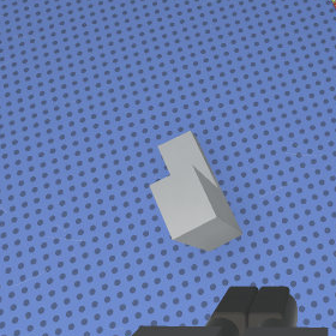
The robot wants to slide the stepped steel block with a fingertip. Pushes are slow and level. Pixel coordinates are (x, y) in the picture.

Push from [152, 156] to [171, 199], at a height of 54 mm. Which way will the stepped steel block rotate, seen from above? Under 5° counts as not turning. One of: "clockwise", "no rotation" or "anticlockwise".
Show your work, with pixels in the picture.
In the picture, it goes mostly down.
The center of mass is at [198, 202]. Projected to the push's height, it's at [187, 194].
The push's line passes left of the center of mass.
Pushing down, left of the center of mass, turns it counterclockwise.
Answer: anticlockwise
